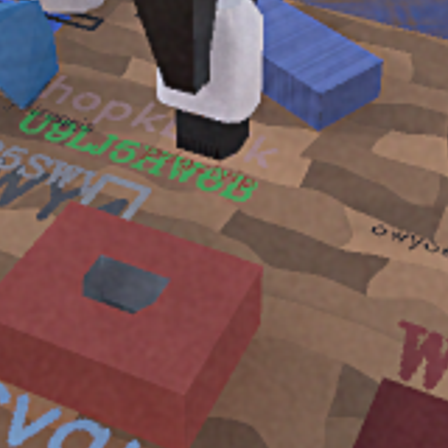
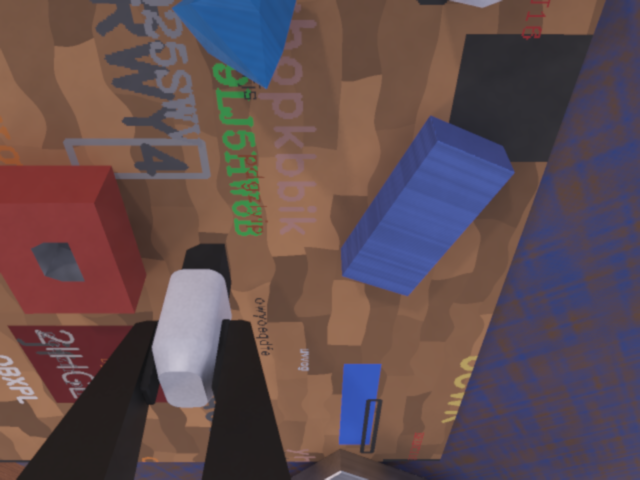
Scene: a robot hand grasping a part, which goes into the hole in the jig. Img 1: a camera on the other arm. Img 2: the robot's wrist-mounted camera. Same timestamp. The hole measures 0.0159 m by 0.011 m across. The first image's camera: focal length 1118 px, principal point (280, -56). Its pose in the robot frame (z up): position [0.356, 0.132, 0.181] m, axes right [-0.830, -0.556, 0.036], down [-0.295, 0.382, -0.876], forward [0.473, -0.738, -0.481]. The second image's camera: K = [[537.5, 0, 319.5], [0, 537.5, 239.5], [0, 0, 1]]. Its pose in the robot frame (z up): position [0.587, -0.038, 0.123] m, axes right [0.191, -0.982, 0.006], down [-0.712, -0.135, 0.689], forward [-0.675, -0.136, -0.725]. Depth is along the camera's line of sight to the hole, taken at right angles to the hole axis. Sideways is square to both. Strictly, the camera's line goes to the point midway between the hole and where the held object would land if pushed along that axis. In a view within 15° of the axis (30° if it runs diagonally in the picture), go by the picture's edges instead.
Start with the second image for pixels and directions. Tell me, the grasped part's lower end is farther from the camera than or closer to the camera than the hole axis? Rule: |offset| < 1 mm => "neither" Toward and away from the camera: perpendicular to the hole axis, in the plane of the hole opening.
Closer
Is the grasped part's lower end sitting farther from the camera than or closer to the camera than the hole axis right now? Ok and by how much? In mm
21.2 mm closer
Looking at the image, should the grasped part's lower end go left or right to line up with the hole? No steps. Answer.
Left
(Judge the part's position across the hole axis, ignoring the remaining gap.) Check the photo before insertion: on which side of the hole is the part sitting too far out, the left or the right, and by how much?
The right, 38.4 mm
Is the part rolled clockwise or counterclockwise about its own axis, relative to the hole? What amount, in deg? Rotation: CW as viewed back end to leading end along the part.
1 degree counterclockwise
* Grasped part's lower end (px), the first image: (208, 141)
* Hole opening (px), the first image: (121, 285)
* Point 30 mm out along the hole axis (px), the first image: (116, 165)
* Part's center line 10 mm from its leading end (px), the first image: (208, 106)
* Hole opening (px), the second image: (57, 262)
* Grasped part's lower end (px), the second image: (209, 263)
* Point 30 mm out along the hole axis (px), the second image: (14, 351)
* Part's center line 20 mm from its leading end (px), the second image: (197, 320)
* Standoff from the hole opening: 2.8 mm
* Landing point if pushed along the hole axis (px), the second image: (210, 255)
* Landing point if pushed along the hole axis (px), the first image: (208, 151)
